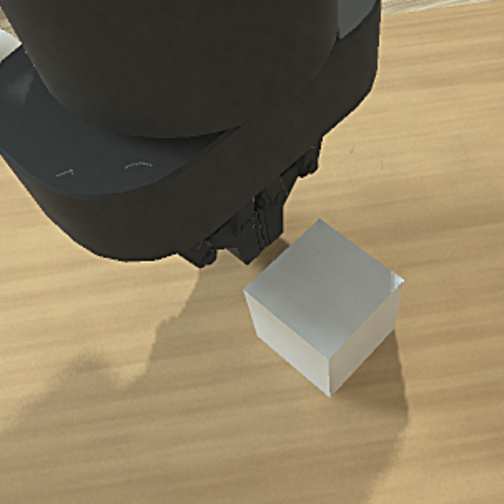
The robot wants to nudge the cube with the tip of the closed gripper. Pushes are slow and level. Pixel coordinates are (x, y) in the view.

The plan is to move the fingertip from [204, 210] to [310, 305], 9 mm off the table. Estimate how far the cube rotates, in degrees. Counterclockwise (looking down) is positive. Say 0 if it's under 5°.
0
